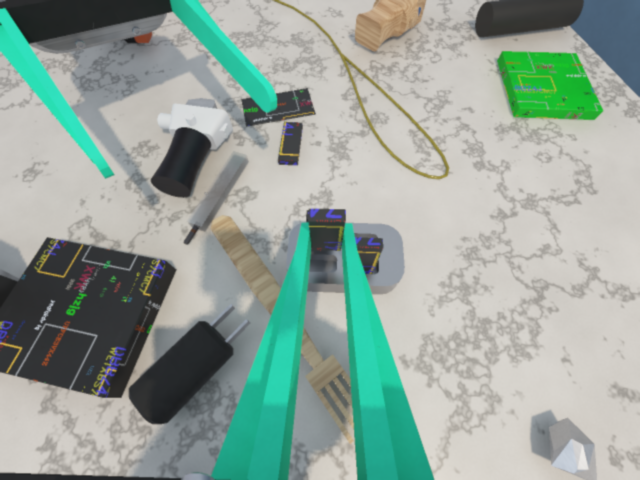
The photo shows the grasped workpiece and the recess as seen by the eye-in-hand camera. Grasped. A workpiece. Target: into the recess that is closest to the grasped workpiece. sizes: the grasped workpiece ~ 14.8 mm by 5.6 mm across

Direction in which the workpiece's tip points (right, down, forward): [0.01, 0.33, 0.94]
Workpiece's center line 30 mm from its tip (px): [326, 222]
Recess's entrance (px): [319, 263]
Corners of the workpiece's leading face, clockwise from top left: [312, 239], [341, 240], [341, 250], [311, 250]
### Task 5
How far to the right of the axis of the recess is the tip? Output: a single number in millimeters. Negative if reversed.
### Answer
4
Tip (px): [326, 245]
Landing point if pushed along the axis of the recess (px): [326, 263]
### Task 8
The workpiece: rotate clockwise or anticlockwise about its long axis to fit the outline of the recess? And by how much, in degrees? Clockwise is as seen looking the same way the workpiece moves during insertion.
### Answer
Clockwise, 1 degree
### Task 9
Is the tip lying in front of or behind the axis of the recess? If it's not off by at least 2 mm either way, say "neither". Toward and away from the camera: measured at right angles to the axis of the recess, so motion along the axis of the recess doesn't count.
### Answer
neither
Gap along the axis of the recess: 25 mm
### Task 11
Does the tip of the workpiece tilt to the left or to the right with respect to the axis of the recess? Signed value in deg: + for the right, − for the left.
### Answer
0
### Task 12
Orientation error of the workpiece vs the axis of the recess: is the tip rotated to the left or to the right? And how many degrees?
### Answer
0 degrees
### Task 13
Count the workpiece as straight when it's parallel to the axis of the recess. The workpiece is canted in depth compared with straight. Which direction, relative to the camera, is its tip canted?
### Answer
Away from the camera
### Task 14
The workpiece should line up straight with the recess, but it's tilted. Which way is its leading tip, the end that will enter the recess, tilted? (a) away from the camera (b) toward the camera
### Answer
a
